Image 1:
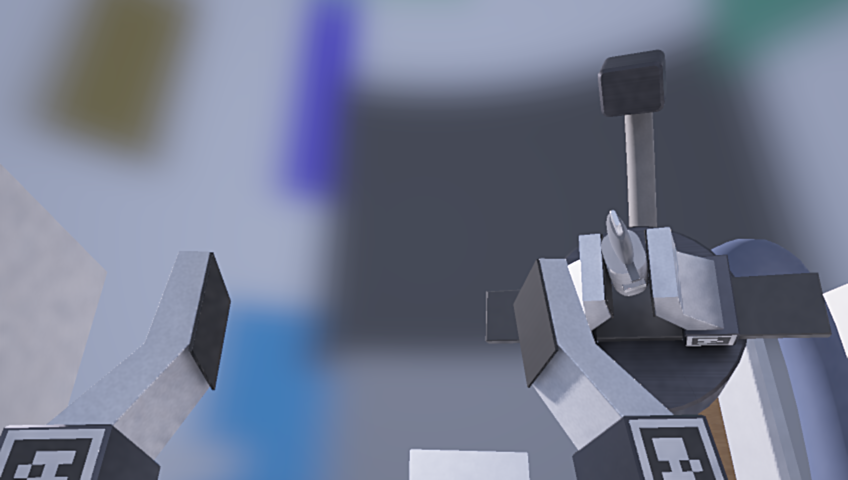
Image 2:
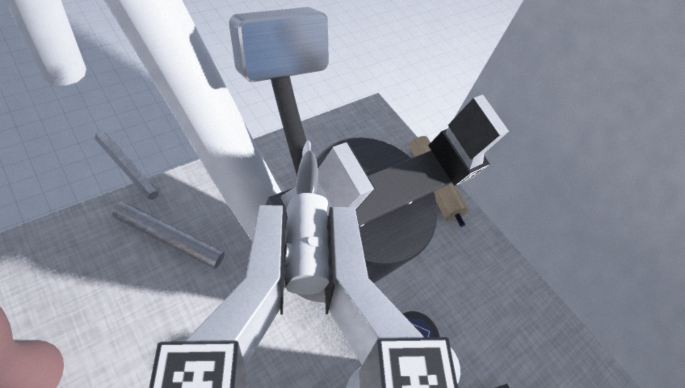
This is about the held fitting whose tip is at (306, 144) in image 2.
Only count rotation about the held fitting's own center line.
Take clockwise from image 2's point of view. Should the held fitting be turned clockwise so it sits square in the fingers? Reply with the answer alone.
No

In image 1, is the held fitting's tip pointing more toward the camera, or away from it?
Toward

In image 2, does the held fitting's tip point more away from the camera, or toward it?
Away

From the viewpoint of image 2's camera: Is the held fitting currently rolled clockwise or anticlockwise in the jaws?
Clockwise

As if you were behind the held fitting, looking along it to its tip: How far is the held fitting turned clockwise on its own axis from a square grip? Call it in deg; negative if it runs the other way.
15
